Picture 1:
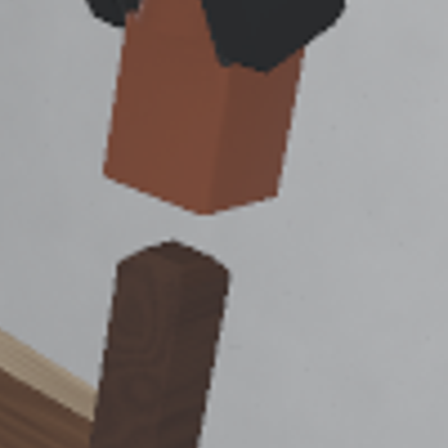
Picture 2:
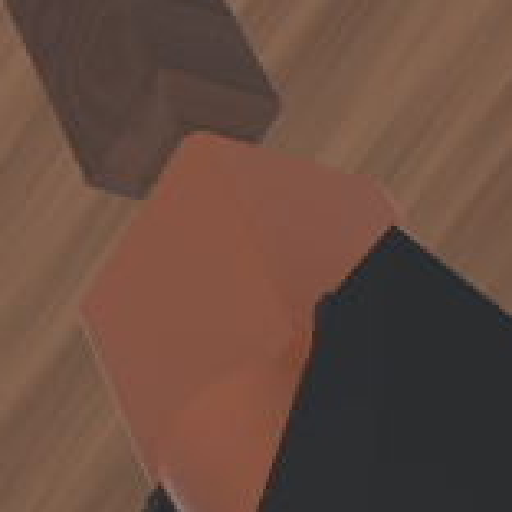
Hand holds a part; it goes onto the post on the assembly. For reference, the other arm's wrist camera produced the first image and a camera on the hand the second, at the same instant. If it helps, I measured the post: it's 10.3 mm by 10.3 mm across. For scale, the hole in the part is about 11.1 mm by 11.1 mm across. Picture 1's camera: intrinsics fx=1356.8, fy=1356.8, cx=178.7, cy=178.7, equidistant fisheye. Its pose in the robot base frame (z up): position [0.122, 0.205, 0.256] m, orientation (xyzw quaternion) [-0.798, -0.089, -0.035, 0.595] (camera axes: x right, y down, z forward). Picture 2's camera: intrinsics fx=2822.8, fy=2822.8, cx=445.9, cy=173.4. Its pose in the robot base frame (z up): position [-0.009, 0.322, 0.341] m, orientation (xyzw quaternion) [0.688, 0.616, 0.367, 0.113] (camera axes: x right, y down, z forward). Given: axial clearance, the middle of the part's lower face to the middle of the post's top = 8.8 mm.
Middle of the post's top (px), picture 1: (177, 252)
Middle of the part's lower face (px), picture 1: (190, 186)
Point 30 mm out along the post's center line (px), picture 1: (218, 17)
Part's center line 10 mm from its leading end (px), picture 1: (204, 108)
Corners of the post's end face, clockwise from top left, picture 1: (142, 248), (173, 239), (213, 256), (182, 265)
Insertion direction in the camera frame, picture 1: [-0.16, 0.94, 0.29]
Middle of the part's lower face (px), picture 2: (231, 247)
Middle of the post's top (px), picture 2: (195, 163)
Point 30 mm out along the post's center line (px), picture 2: (344, 462)
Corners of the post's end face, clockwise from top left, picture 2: (179, 117), (255, 138), (210, 209), (134, 188)
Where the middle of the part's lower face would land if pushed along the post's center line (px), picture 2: (190, 166)
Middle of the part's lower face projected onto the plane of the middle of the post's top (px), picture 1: (178, 253)
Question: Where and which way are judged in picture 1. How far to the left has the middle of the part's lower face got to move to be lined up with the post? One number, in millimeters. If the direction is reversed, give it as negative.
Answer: 0.1
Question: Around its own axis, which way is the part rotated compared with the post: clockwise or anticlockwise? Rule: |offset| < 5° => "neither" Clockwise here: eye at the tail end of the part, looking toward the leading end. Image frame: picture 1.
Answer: neither
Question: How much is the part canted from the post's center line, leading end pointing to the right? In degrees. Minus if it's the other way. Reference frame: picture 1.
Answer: 0
